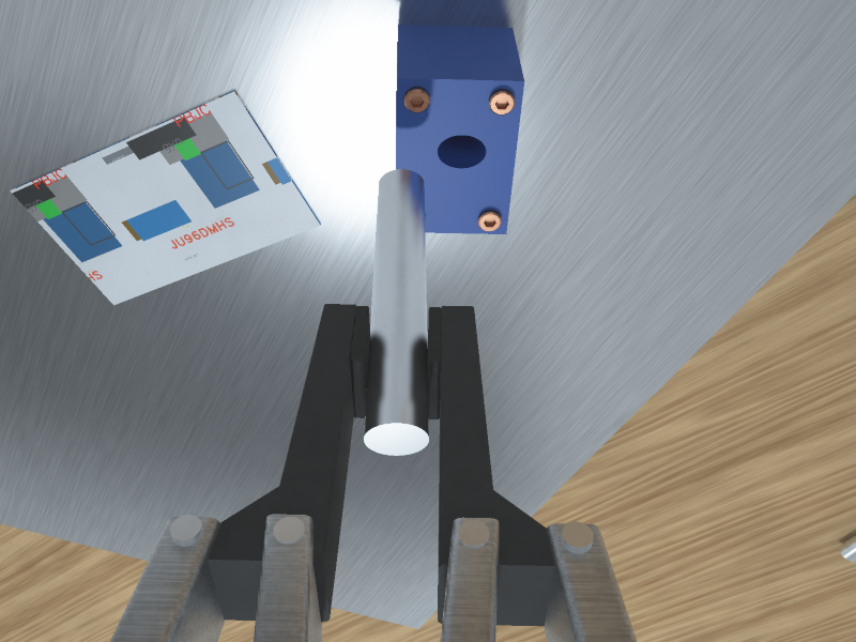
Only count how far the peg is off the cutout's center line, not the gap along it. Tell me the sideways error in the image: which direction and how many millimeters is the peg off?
Left, 16.3 mm
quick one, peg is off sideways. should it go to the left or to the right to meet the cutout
to the right
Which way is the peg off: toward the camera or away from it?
Toward the camera, 1.9 mm.
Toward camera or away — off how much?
1.9 mm toward the camera.
